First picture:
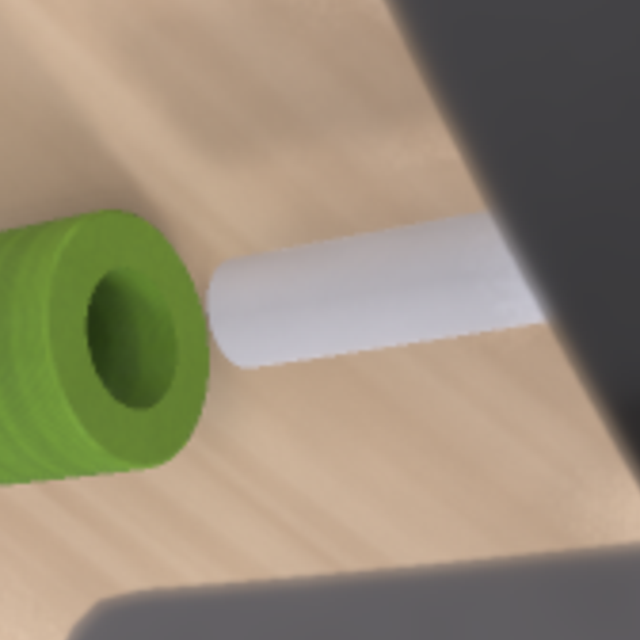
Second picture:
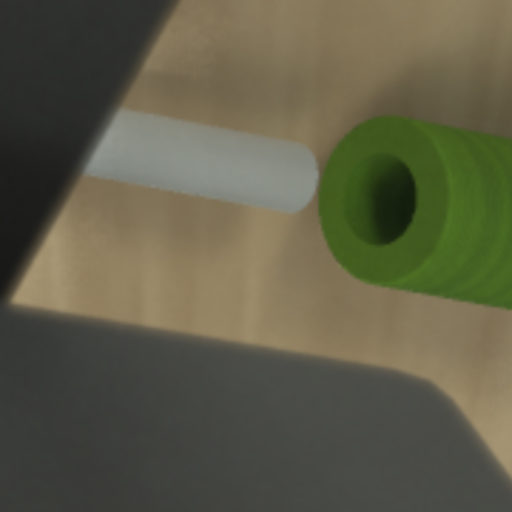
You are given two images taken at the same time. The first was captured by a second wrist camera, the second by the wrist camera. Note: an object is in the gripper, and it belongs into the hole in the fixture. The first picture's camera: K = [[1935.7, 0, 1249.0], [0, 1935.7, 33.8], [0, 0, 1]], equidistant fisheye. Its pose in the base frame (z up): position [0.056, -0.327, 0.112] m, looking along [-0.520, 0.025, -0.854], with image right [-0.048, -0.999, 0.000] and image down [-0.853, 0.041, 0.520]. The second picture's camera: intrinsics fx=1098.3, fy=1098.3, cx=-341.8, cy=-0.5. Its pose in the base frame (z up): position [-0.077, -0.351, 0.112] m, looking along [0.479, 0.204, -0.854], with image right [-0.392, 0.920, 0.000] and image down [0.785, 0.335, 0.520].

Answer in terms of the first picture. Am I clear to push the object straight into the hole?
Yes. It's lined up and straight, so guide it straight in.
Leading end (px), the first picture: (241,313)
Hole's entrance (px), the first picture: (132,338)
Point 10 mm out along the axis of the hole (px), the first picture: (226,322)
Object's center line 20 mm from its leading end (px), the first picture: (454,276)
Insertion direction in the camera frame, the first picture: [-0.98, 0.19, 0.11]
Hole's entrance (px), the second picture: (378,198)
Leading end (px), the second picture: (292,177)
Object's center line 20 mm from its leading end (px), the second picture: (138,148)
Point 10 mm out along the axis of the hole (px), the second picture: (303,184)
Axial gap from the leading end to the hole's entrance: 11.0 mm
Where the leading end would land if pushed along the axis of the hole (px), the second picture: (374,193)
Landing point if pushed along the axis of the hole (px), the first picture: (137,330)
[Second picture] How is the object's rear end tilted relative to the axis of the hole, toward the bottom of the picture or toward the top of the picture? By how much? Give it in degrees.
0°
